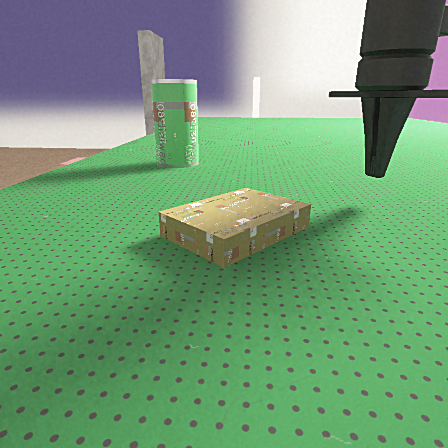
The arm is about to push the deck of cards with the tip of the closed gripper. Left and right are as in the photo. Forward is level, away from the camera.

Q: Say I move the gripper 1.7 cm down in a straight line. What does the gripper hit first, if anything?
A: Nothing
